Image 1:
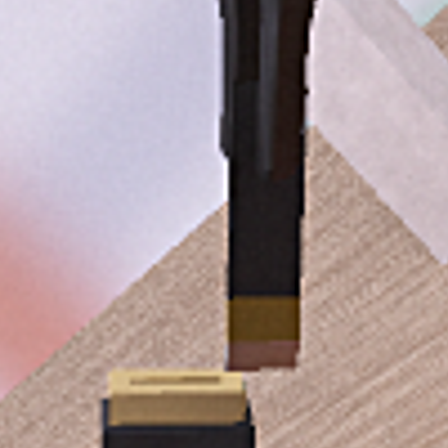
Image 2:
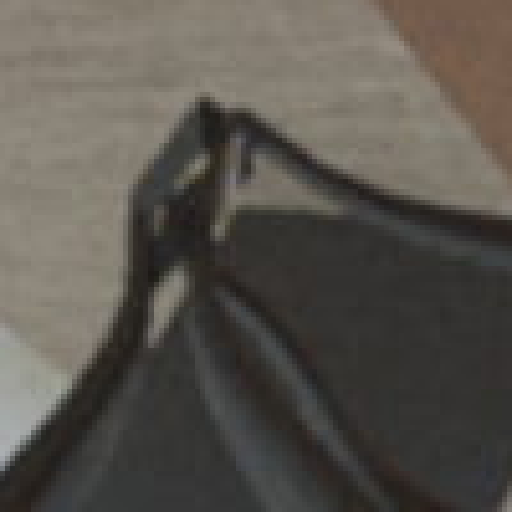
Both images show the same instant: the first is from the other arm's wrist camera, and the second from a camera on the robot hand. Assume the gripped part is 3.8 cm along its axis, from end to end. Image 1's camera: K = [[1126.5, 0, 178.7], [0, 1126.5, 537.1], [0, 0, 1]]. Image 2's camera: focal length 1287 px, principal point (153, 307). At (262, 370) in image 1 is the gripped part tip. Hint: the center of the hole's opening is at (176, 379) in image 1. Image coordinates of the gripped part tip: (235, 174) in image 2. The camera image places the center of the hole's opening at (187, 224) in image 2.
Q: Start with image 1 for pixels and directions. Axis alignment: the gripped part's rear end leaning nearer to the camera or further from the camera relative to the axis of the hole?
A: further
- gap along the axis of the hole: 1.6 mm
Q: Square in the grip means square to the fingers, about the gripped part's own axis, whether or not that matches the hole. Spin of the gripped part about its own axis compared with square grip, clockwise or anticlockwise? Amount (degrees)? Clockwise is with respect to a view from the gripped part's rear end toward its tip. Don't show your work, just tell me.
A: 8 degrees clockwise
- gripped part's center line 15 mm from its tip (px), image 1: (265, 261)
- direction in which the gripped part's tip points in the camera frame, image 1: [-0.01, 0.97, 0.26]
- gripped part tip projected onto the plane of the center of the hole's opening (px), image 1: (261, 380)
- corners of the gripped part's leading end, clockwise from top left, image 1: (224, 372), (295, 367), (298, 368), (227, 372)
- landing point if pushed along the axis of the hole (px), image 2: (235, 169)
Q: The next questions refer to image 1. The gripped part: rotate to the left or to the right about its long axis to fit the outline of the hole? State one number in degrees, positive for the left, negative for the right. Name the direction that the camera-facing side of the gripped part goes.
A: 27
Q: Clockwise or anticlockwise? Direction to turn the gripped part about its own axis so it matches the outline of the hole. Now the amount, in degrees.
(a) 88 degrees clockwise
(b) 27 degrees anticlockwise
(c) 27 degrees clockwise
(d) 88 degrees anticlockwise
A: c
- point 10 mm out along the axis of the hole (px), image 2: (186, 257)
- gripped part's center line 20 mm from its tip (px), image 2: (197, 210)
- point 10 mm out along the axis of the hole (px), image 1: (177, 314)
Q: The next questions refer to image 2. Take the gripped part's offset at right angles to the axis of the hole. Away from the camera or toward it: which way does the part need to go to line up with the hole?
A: away
